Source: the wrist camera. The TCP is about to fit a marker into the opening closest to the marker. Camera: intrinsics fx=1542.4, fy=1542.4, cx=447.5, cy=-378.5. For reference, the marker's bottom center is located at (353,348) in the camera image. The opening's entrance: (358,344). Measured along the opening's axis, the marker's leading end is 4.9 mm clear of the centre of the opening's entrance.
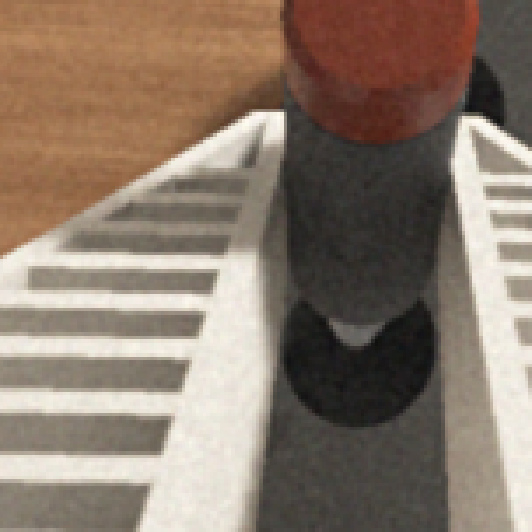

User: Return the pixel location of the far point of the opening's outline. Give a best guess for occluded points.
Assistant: (361,265)
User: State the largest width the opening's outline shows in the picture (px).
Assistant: 163
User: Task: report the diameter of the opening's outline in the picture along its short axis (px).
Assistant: 154
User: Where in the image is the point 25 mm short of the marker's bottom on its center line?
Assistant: (359,278)
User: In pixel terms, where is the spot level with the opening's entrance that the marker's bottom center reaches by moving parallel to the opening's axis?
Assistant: (353,362)
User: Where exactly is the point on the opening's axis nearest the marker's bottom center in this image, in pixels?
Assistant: (359,330)
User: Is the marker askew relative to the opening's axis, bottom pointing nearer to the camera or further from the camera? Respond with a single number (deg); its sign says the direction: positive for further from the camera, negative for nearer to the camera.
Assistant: +2
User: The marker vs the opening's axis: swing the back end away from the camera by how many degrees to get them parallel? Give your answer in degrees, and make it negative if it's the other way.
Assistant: +2
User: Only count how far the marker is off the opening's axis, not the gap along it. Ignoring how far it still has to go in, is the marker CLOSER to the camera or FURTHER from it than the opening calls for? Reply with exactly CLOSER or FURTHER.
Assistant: CLOSER
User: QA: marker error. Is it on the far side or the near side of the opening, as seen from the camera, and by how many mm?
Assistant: Near side, 2.1 mm
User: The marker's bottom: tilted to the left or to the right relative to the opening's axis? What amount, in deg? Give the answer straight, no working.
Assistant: 1 degree left
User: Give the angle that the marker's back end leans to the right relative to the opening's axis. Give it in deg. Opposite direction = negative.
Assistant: +1
